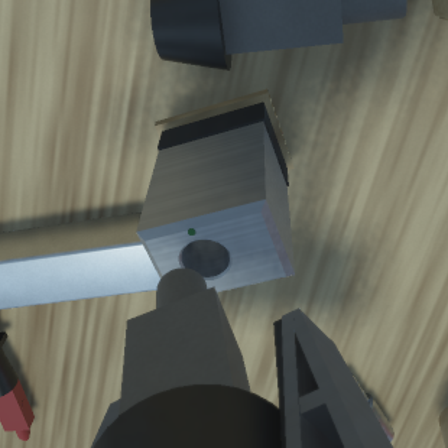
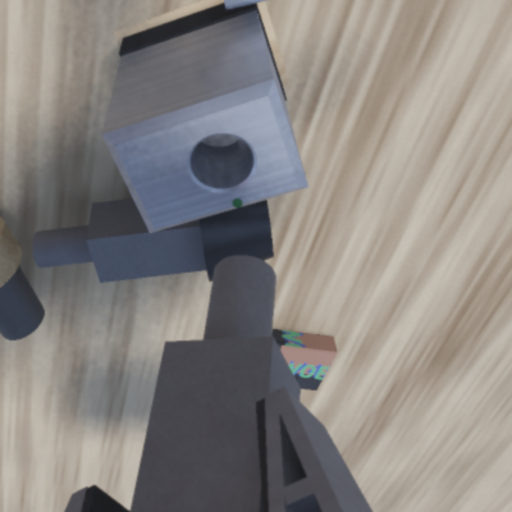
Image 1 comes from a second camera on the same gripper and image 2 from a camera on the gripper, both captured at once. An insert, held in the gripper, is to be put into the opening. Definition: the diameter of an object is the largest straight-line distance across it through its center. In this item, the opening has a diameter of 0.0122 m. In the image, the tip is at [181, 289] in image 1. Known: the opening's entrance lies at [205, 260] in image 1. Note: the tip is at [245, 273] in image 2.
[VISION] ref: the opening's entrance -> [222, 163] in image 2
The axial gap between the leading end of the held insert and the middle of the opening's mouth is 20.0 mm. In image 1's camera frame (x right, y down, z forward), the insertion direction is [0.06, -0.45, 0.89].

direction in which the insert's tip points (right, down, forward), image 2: [0.16, -0.70, 0.69]
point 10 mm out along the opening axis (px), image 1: [202, 289]
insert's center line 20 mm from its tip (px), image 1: [186, 348]
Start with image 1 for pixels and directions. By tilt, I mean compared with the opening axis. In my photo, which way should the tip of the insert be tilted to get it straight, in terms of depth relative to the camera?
Toward the camera
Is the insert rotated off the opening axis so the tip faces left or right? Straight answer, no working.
left
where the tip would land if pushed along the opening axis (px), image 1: [190, 229]
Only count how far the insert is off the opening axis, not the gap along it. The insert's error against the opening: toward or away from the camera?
Toward
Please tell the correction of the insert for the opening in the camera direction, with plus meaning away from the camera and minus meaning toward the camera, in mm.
+9.3 mm
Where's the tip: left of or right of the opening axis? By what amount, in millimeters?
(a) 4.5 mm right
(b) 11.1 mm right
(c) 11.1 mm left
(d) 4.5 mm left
d
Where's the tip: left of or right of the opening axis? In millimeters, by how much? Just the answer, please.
4.5 mm left
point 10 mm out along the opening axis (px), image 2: [224, 193]
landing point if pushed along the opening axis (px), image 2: [238, 205]
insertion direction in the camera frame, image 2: [0.00, -0.51, 0.86]
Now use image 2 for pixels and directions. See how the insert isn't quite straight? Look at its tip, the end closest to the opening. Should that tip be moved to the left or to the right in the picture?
Left
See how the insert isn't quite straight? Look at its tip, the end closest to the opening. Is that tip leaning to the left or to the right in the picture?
Right
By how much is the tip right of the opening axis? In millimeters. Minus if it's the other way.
2.4
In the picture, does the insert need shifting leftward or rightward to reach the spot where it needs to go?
It needs shifting leftward.
